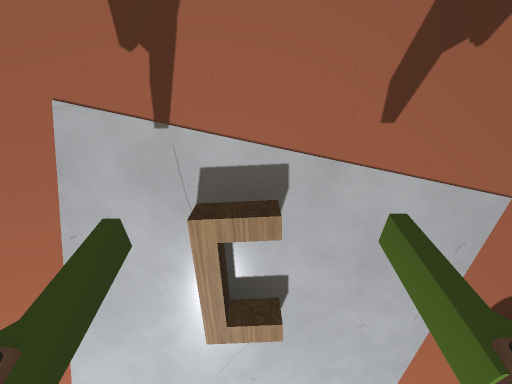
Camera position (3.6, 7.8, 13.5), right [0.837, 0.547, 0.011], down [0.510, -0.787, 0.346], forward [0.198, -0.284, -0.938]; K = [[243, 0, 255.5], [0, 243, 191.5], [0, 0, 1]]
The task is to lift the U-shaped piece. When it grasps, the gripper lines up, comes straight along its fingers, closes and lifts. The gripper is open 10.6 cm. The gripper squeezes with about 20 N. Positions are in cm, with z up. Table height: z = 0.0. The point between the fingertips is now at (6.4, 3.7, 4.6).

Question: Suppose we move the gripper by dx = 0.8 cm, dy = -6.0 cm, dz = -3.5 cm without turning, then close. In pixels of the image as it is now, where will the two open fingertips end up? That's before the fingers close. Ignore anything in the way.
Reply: (128, 281) and (298, 278)

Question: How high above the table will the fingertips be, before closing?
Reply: 1.1 cm

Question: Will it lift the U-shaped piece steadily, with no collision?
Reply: Yes

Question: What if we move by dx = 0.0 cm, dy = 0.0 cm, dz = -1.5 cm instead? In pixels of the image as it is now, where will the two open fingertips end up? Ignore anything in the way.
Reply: (141, 217) and (367, 213)

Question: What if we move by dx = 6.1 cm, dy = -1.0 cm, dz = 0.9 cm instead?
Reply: (239, 327) and (480, 322)

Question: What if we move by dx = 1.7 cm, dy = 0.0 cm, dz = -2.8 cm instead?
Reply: (181, 221) and (379, 217)

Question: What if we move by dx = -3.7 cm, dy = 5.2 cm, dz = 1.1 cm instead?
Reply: (57, 52) and (433, 47)

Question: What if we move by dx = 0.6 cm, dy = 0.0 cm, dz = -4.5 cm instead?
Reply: (173, 199) and (353, 196)

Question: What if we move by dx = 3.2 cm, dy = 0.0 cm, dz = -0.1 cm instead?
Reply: (195, 266) and (434, 261)

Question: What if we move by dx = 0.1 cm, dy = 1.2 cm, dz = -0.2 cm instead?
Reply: (144, 210) and (403, 205)
